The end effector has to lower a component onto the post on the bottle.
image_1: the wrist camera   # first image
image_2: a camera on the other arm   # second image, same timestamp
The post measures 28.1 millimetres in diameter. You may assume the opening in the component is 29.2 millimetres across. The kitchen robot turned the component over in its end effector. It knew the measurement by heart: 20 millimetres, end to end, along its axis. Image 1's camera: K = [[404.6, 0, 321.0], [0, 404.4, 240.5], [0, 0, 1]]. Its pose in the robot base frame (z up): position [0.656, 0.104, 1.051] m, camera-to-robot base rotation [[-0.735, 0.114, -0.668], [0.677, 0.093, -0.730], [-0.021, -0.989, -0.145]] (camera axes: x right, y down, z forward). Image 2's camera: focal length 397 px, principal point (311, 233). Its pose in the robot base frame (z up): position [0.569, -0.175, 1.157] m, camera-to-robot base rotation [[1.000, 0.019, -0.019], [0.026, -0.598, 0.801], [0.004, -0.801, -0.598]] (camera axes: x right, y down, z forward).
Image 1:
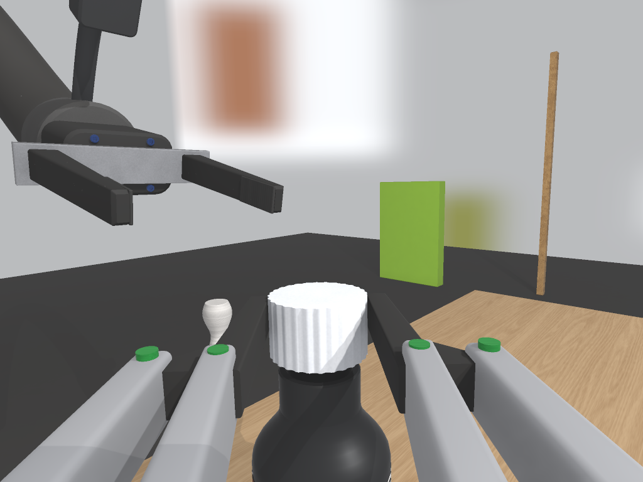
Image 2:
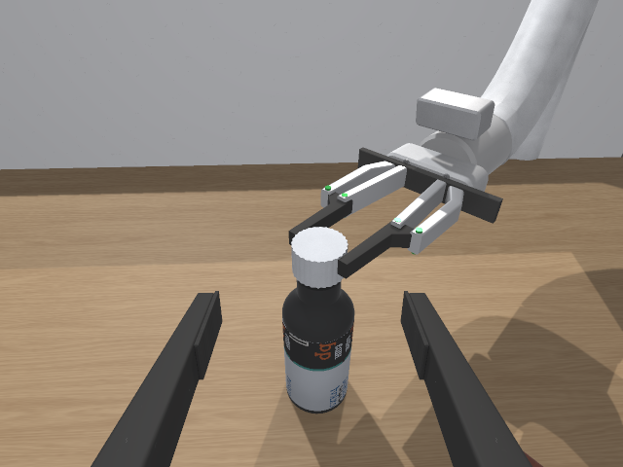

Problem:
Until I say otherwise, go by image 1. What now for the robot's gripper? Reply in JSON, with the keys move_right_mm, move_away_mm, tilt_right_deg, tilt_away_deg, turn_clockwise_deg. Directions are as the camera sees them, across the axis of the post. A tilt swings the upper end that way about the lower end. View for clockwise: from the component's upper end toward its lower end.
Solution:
{"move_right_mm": 0.1, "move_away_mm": -0.1, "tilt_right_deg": 0, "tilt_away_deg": 0, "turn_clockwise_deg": 0}
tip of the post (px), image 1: (319, 366)
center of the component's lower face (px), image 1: (318, 351)
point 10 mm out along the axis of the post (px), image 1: (318, 338)
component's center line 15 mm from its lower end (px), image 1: (317, 308)
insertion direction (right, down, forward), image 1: [0.02, 0.99, 0.15]
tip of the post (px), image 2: (319, 275)
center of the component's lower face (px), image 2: (319, 269)
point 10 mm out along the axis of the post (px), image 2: (319, 263)
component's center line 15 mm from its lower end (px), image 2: (319, 250)
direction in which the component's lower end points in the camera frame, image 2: [0.00, 0.80, 0.60]
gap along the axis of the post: 5.4 mm
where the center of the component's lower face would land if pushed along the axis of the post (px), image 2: (319, 275)
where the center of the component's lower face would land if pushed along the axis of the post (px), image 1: (319, 366)
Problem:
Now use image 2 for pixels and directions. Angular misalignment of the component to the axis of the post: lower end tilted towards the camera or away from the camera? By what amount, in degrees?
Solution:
0.4 degrees away
